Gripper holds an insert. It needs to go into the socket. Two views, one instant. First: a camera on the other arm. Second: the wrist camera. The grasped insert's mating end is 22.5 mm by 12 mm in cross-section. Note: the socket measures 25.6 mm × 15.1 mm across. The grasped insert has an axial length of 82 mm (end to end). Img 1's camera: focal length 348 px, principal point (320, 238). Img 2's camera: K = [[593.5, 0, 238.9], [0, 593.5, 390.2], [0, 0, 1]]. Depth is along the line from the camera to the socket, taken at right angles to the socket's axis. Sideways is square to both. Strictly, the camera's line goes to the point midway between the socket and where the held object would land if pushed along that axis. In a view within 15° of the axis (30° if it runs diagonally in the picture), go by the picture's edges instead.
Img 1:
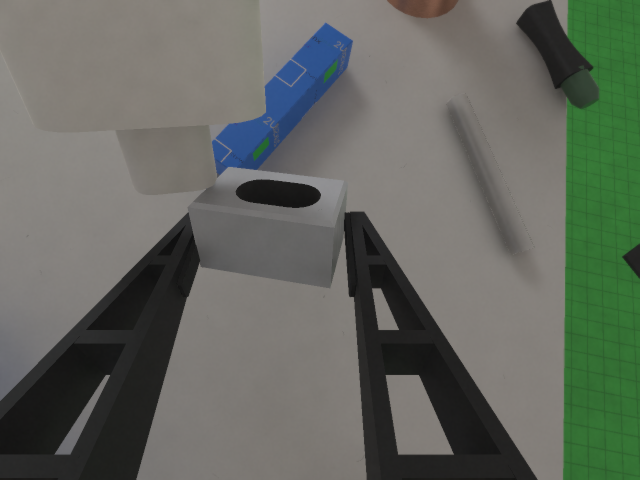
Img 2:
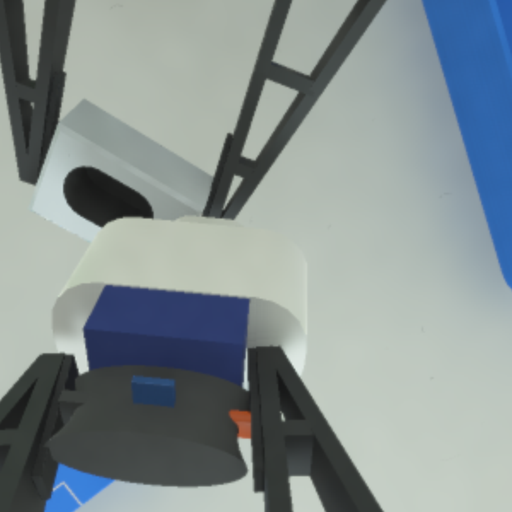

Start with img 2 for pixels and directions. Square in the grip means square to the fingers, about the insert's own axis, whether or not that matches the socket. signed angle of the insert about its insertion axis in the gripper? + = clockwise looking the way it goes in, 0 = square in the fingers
+4°
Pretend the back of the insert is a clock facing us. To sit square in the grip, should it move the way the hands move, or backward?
It should move backward, 4°.
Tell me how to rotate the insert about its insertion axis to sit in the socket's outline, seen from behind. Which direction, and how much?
Clockwise, 27 degrees
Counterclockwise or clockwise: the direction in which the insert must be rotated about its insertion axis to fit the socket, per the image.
clockwise
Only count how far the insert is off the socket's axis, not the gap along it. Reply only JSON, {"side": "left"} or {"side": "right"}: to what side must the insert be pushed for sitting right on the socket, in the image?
{"side": "left"}
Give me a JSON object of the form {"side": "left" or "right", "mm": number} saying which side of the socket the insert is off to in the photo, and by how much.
{"side": "right", "mm": 28}
